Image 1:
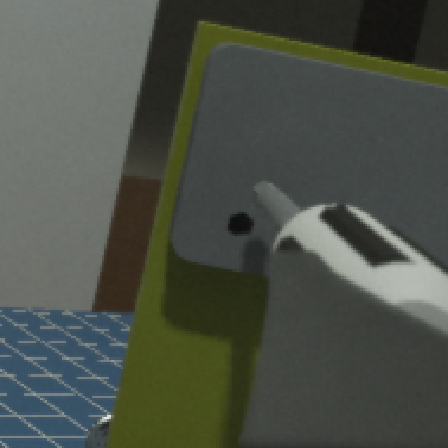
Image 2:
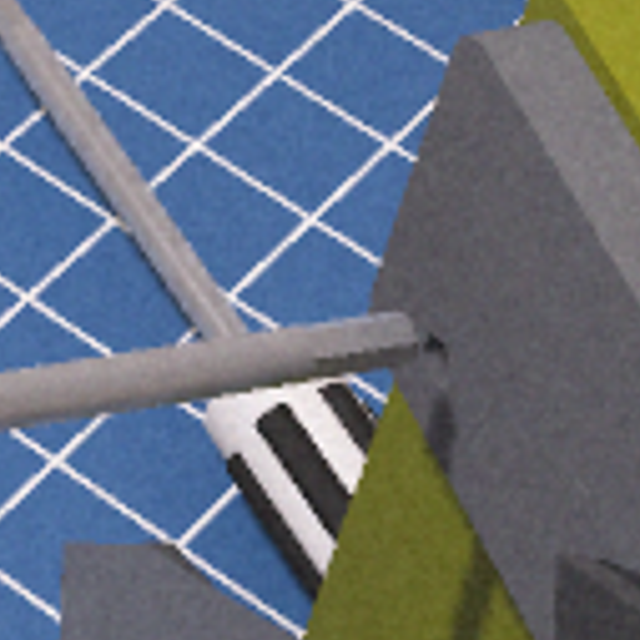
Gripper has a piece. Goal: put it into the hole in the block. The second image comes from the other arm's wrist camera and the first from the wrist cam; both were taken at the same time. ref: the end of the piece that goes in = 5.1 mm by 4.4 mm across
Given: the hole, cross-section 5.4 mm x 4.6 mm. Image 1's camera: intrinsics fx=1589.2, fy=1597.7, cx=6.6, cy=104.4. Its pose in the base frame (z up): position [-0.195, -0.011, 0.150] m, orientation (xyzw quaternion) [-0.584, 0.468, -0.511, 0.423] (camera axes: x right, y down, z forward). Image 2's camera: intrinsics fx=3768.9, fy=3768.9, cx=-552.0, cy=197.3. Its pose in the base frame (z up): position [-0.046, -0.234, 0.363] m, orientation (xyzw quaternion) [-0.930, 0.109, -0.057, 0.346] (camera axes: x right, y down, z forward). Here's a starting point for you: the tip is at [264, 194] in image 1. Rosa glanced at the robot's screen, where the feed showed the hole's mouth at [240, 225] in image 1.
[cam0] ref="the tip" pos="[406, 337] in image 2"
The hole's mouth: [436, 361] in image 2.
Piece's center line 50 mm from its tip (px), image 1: [306, 238]
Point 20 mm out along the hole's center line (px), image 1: [254, 248]
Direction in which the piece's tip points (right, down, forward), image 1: [0.03, -0.08, 1.00]
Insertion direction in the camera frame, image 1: [0.03, -0.12, 0.99]
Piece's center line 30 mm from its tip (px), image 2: [86, 388]
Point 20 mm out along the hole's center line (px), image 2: [229, 403]
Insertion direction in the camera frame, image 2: [0.97, -0.18, 0.19]
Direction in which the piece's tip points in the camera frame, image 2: [0.97, -0.14, 0.21]
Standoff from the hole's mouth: 5.7 mm
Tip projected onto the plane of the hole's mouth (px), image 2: [466, 325]
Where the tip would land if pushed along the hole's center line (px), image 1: [259, 188]
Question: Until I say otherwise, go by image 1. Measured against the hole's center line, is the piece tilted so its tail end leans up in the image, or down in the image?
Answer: Up
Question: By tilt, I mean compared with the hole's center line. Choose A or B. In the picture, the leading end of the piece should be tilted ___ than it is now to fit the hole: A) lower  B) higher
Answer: B
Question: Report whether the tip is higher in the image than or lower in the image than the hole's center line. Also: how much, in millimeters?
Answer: Higher, 7.0 mm
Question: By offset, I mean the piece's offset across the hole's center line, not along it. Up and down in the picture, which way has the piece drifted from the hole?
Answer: Up
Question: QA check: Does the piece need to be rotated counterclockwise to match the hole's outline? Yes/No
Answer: No
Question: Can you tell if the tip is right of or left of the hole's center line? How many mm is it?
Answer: Right, 3.5 mm
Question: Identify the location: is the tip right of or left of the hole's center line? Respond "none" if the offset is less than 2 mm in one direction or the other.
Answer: Right
